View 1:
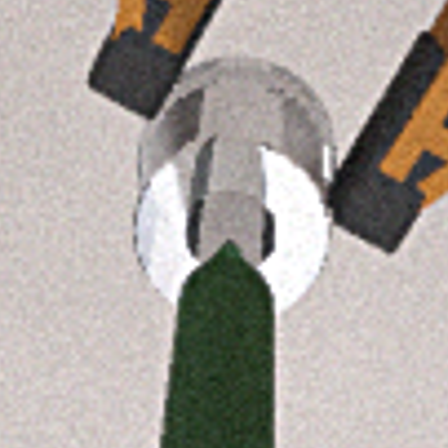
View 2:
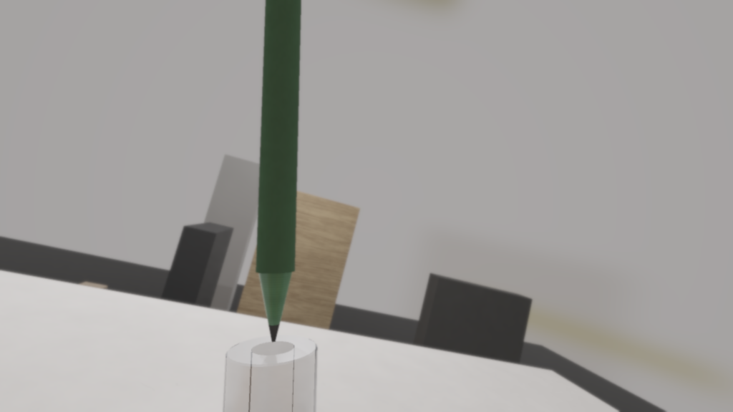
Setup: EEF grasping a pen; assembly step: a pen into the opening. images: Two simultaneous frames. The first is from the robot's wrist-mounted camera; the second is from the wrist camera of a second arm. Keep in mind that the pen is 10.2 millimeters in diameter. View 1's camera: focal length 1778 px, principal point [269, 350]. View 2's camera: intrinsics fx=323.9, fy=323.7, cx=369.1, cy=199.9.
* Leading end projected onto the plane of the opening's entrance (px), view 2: [273, 347]
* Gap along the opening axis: 1 mm

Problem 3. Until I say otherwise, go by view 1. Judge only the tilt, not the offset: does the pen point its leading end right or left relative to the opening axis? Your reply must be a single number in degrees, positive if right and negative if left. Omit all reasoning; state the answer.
0
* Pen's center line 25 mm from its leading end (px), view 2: [276, 245]
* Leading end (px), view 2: [273, 341]
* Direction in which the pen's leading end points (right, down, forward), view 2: [0.00, 0.99, -0.10]
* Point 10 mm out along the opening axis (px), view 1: [228, 266]

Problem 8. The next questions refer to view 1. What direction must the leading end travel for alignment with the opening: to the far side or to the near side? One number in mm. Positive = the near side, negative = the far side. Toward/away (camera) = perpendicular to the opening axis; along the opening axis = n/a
+1
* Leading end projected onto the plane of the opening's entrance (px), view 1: [230, 239]
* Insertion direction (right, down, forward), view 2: [0.00, 0.99, -0.11]
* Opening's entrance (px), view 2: [273, 347]
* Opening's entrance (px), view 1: [231, 234]
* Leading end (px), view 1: [229, 243]
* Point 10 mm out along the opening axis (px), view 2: [274, 308]
